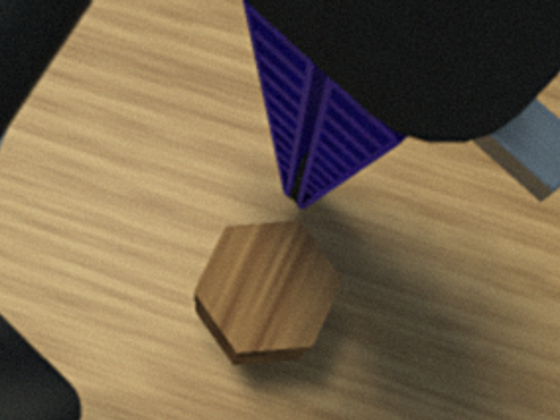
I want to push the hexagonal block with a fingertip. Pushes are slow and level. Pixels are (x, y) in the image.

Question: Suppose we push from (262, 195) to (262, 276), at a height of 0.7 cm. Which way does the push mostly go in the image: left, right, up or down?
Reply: down

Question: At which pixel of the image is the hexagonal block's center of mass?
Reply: (264, 297)

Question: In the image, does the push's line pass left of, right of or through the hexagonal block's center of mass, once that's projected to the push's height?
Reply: Through it

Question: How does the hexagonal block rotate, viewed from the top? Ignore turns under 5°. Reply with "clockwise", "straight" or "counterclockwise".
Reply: straight
